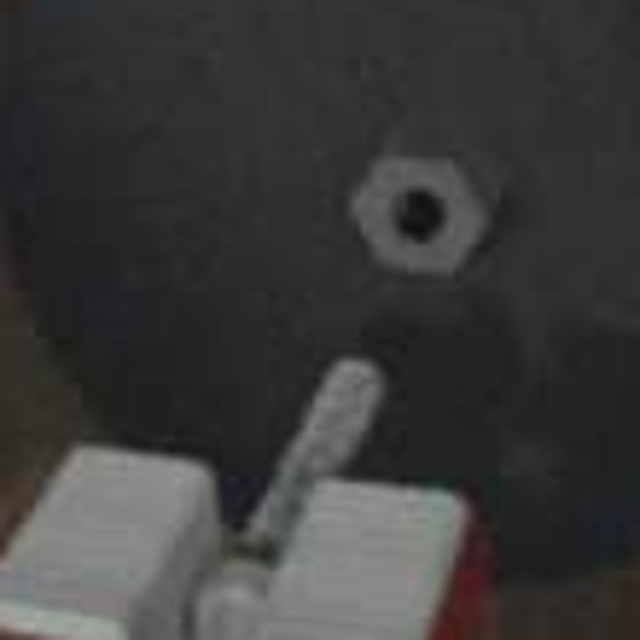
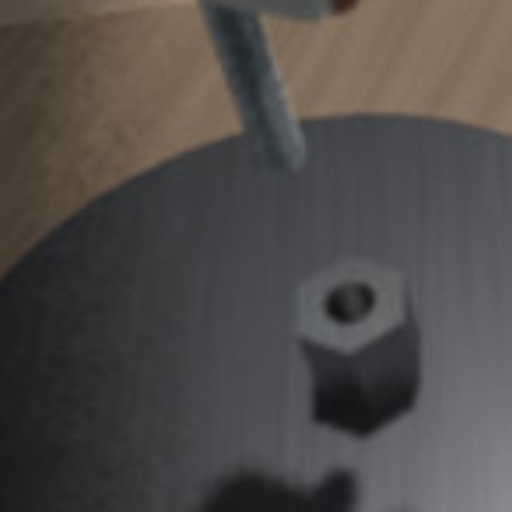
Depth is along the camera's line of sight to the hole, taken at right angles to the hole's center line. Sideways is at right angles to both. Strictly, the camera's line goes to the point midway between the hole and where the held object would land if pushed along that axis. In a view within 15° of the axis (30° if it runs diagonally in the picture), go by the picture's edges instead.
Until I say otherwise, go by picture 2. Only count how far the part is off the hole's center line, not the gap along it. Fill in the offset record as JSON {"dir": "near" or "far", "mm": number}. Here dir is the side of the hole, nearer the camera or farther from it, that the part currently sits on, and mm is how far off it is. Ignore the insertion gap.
{"dir": "near", "mm": 2.1}

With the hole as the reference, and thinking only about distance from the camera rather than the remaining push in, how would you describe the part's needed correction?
Further from the camera

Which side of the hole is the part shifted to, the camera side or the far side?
The camera side, 2.1 mm.

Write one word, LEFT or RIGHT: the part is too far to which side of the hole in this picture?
LEFT

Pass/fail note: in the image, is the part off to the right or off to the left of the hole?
Off to the left

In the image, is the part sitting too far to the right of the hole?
No
